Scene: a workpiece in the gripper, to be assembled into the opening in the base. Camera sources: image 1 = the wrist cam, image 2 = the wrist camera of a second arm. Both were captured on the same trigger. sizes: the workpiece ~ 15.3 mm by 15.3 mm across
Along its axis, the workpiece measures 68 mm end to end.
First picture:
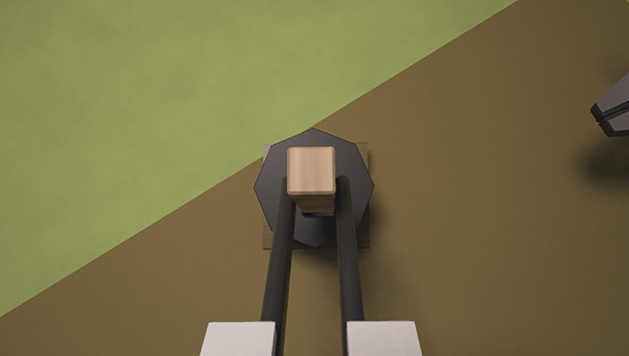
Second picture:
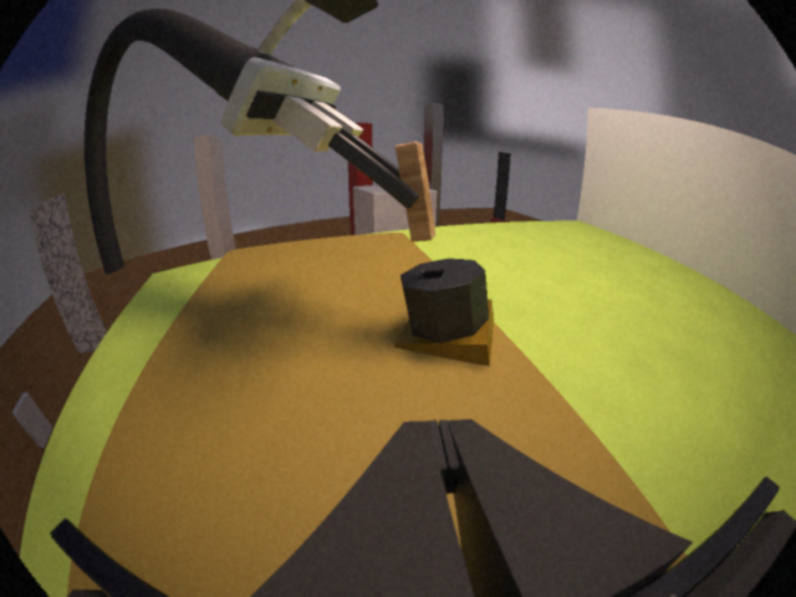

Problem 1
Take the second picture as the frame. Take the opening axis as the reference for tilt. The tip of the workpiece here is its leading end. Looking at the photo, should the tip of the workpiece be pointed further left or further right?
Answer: It should be pointed further right.
